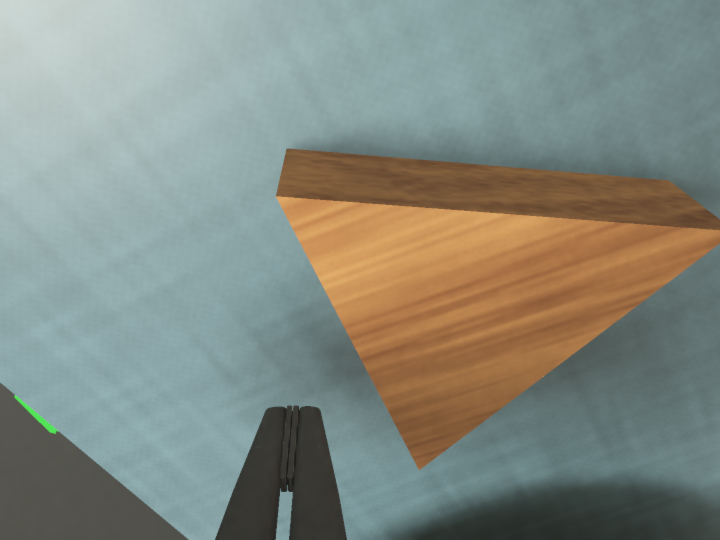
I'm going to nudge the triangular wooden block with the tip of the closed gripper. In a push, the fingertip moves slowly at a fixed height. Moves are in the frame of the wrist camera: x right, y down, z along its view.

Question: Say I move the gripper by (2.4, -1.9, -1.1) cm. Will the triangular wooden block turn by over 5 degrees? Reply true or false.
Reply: false
